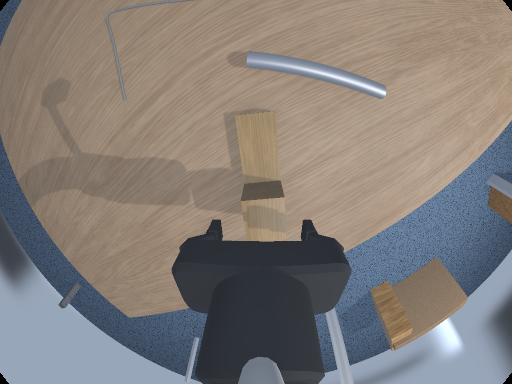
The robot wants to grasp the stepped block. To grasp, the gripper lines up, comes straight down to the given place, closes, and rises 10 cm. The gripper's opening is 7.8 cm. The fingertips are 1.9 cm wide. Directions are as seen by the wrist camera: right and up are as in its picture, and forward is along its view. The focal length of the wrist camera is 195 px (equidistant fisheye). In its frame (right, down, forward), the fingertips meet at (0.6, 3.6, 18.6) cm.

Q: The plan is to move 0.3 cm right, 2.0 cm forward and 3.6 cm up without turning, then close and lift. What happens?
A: It's held firmly, and lifts cleanly.

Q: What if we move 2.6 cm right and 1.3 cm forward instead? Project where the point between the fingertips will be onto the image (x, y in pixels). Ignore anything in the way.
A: (286, 226)

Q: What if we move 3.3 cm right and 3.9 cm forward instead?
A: (288, 222)

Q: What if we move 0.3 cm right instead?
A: (264, 229)

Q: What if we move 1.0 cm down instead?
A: (261, 239)

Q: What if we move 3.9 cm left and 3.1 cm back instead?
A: (215, 235)

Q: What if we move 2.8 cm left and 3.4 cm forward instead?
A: (236, 223)

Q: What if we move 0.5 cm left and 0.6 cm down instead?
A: (256, 234)

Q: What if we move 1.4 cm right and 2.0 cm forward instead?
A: (273, 225)
